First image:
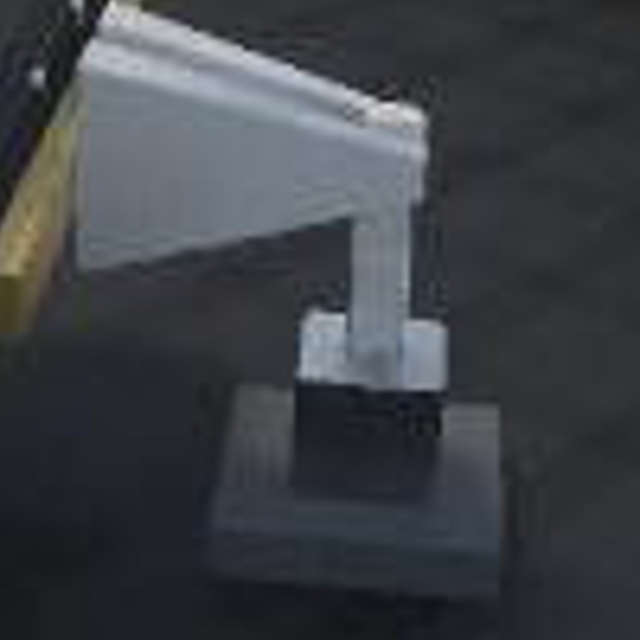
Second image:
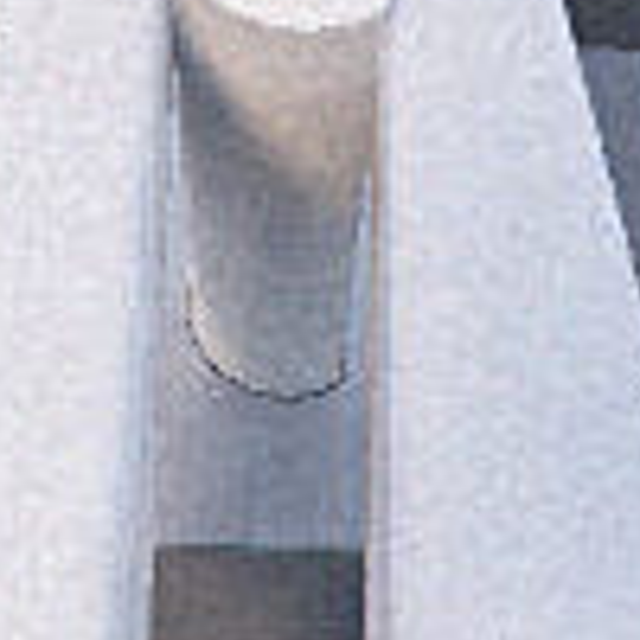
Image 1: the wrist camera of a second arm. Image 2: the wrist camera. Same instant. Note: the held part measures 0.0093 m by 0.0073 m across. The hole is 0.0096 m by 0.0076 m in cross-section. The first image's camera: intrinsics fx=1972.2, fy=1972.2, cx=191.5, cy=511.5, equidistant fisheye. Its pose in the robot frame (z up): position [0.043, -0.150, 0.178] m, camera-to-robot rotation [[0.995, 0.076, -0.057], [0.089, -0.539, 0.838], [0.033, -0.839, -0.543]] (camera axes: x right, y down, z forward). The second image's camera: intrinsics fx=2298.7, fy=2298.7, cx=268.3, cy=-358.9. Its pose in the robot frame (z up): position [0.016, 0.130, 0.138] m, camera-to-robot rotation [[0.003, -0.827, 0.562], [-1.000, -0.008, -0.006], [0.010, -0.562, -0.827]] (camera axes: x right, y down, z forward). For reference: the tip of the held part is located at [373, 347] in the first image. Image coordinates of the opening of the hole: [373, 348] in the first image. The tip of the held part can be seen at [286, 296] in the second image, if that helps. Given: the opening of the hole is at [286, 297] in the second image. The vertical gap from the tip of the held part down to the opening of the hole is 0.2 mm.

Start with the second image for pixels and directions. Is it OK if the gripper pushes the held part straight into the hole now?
Yes. It's lined up and straight, so slide it straight in.
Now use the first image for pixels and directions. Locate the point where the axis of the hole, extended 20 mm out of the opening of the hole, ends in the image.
[383, 234]
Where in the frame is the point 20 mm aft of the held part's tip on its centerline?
[383, 233]
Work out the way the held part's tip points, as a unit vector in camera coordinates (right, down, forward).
[-0.04, 0.84, 0.54]
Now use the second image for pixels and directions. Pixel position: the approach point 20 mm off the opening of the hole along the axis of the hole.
[295, 134]
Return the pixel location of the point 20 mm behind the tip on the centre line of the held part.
[294, 132]
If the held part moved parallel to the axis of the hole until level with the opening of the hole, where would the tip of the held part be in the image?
[286, 297]
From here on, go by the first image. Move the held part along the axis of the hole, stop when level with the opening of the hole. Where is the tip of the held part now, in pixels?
[372, 348]
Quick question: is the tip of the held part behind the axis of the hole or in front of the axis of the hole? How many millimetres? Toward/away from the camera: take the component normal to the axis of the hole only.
0.0 mm
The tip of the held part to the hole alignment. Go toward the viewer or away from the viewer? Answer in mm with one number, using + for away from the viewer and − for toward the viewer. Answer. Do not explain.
0.0
